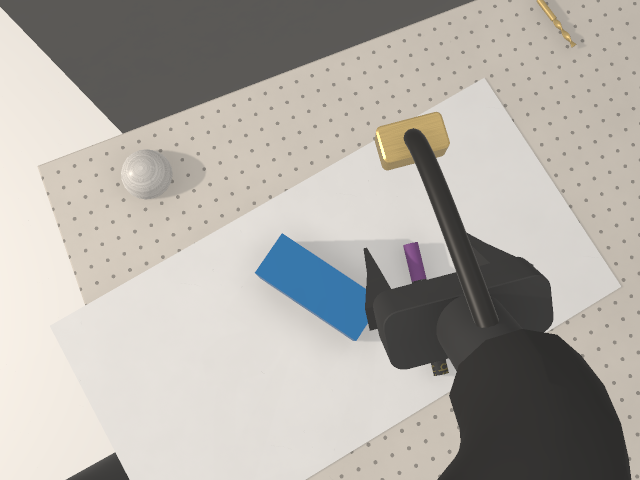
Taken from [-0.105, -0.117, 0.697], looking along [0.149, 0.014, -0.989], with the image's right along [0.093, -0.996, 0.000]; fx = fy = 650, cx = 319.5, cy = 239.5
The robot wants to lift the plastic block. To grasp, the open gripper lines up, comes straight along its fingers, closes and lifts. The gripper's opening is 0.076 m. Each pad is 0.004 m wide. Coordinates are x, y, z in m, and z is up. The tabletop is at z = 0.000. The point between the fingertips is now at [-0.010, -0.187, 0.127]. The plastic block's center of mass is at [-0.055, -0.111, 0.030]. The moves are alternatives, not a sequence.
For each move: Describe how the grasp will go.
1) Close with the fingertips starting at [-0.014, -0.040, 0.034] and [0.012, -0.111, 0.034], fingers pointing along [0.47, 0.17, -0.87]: It slips out as the fingers close.
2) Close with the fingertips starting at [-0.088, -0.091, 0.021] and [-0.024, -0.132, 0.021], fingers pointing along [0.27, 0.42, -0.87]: It's held firmly, and lifts cleanly.
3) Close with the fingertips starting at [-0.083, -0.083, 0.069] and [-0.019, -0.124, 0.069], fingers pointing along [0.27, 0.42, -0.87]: The fingers miss it, and close on air.
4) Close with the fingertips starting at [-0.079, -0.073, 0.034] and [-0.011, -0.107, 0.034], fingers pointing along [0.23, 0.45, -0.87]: It's held firmly, and lifts cleanly.
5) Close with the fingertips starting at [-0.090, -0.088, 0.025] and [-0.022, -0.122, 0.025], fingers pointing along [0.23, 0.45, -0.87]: It's held firmly, and lifts cleanly.
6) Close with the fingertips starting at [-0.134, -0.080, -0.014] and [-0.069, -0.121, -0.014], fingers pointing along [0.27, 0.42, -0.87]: A finger hits the plastic block on the way in.
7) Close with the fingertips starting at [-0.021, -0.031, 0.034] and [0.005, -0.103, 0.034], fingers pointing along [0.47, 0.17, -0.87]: It slips out as the fingers close.
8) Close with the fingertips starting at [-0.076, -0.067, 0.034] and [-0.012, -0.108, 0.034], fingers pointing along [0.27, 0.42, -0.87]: It's held firmly, and lifts cleanly.
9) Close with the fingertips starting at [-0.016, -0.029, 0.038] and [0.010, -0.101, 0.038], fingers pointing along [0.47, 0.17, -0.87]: It slips out as the fingers close.
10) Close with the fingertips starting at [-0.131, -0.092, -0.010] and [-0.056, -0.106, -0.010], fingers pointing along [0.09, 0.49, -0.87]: A finger hits the plastic block on the way in.
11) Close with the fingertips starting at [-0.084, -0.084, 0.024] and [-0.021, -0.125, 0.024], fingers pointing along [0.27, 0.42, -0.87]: It's held firmly, and lifts cleanly.
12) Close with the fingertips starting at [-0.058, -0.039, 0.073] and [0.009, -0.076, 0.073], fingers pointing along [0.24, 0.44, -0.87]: The fingers miss it, and close on air.
